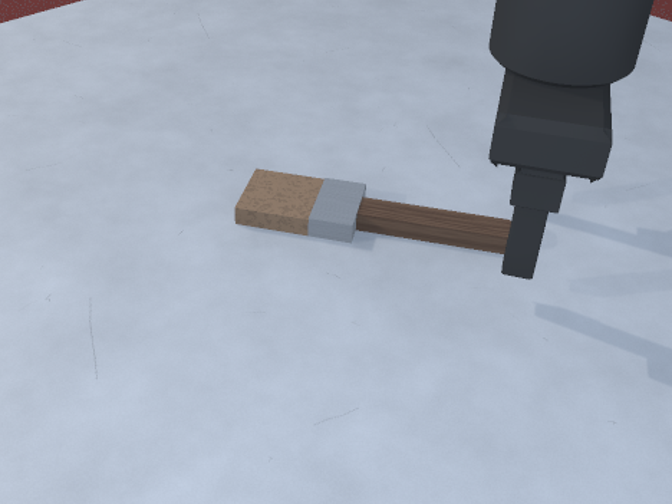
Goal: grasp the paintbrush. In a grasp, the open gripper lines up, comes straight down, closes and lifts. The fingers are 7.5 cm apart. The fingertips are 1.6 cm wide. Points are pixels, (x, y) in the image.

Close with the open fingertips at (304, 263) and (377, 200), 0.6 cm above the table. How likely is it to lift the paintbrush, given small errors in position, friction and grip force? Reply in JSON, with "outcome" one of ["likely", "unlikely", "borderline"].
{"outcome": "borderline"}
